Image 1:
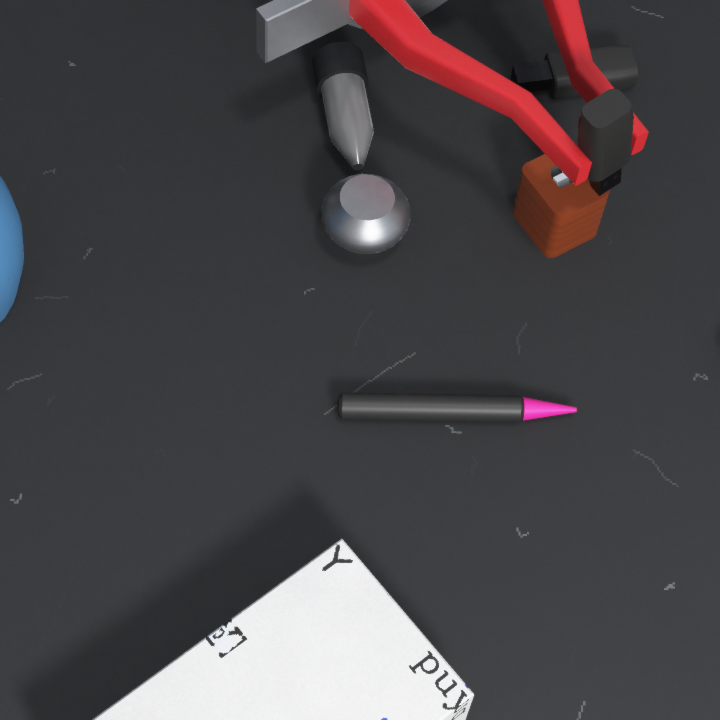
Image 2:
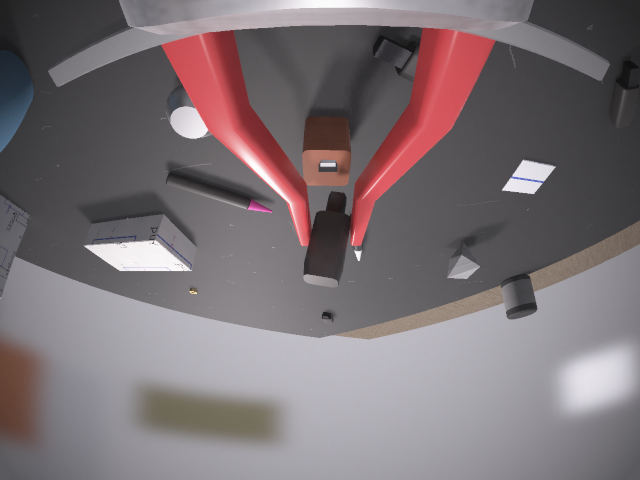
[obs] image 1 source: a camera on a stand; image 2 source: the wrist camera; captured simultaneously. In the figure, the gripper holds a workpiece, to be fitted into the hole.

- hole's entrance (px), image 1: (564, 174)
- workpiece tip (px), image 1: (602, 181)
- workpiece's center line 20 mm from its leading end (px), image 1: (604, 146)
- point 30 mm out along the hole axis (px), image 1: (580, 114)
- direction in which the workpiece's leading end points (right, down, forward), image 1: [0.11, 0.41, 0.91]
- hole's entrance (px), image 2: (328, 166)
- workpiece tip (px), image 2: (337, 196)
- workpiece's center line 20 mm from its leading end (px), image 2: (330, 234)
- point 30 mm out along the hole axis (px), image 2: (328, 225)
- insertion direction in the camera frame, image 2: [0.02, -0.87, 0.49]
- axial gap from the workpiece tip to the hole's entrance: 7 mm
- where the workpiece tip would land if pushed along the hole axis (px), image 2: (337, 184)
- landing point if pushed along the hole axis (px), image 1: (598, 195)
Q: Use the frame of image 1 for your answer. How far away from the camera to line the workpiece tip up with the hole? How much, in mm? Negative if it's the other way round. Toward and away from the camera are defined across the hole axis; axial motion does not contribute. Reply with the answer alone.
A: 4
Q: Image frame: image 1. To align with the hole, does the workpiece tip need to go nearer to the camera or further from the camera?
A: further
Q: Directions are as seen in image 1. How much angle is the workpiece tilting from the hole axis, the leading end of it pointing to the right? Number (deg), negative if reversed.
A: 7
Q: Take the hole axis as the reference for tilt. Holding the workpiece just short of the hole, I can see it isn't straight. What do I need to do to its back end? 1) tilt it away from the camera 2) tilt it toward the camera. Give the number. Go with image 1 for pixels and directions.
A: 1
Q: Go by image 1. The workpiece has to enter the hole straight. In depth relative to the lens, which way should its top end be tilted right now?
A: Away from the lens
